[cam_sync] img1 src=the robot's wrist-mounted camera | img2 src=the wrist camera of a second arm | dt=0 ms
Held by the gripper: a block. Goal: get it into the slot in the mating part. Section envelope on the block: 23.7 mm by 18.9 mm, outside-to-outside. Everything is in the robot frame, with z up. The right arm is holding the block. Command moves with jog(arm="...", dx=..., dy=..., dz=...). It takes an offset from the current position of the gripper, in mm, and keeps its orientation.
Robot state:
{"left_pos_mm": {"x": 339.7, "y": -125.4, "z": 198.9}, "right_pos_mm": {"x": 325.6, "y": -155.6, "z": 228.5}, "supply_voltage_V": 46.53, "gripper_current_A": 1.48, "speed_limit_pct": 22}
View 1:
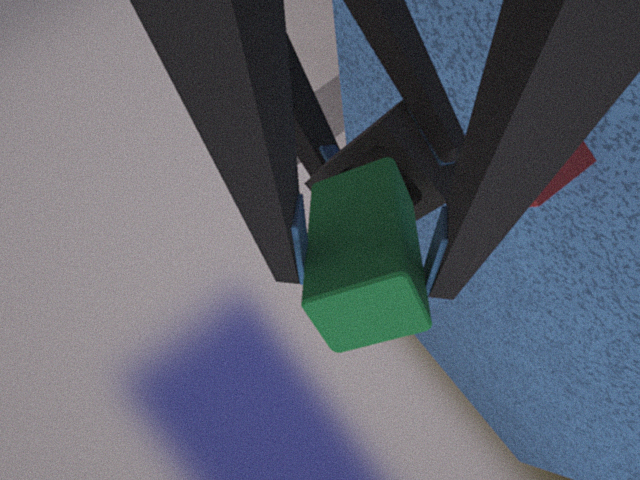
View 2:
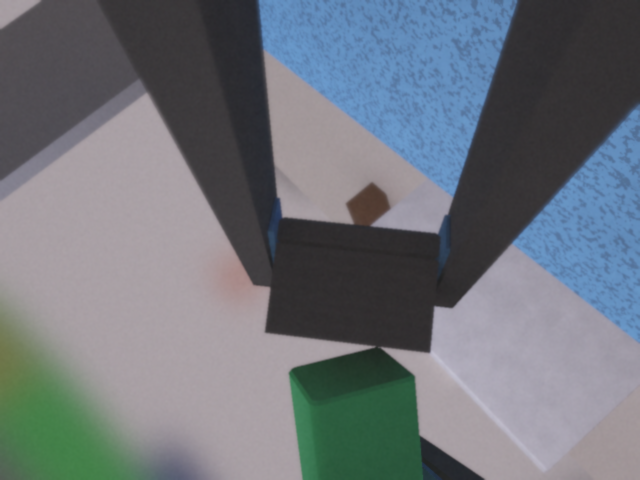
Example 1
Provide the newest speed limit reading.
22%
